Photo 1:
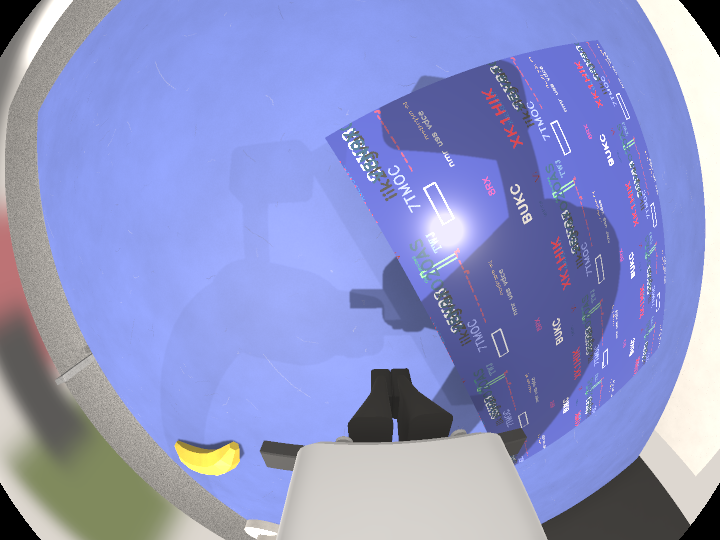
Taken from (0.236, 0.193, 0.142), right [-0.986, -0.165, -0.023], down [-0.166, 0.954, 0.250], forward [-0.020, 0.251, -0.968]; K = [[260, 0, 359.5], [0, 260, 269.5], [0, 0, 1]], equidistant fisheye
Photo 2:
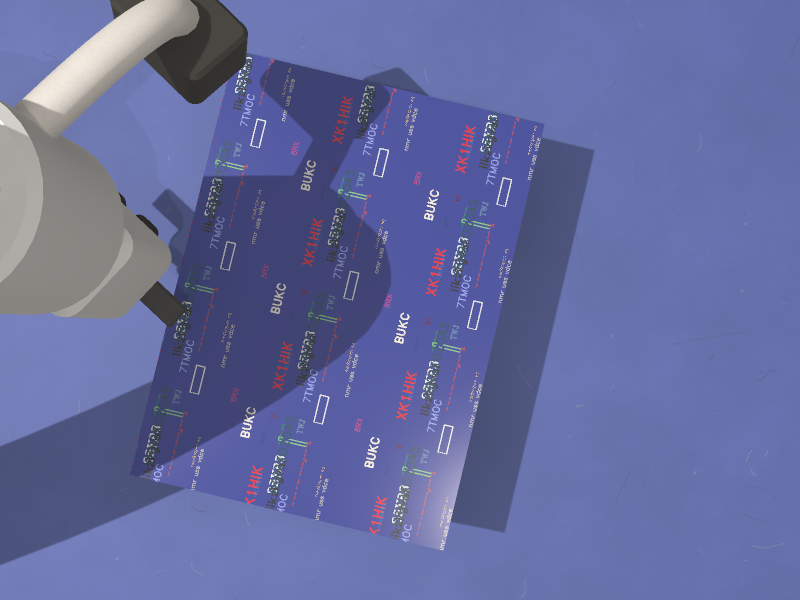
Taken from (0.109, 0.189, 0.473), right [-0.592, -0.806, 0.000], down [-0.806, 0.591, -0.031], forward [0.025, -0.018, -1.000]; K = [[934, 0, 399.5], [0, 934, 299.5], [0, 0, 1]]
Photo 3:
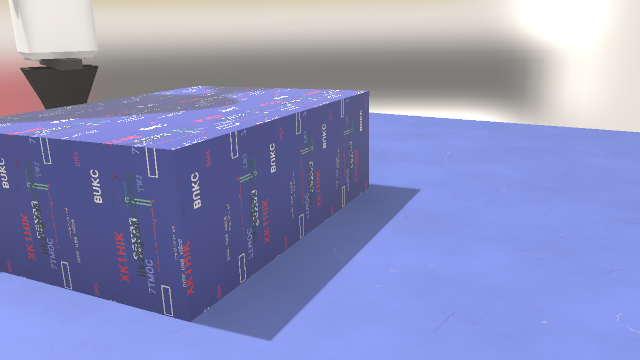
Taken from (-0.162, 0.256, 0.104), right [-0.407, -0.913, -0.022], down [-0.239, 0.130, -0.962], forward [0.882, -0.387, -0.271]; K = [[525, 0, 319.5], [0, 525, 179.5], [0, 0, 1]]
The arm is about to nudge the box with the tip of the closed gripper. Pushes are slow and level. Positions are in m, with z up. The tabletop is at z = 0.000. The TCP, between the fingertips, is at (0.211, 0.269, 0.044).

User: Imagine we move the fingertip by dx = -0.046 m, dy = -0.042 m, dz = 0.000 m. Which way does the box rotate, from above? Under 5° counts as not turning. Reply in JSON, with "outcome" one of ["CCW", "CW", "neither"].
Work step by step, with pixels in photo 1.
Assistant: The push goes from (389, 380) to (506, 312).
In photo 1, it goes mostly right.
The center of mass is at (552, 268). Projected to the push's height, it's at (564, 273).
The push's line passes through the center of mass.
Pushing right, through the center of mass, slides it with almost no turn.
Answer: {"outcome": "neither"}
